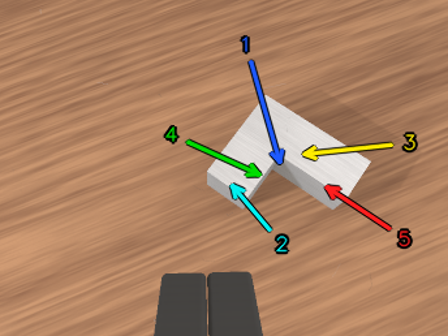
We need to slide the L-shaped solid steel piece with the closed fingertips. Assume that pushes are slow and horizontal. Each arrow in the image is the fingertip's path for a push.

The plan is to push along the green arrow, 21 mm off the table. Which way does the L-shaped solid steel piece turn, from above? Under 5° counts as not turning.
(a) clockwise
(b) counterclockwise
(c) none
b

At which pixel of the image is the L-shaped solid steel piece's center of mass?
(281, 158)

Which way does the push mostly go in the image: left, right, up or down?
right
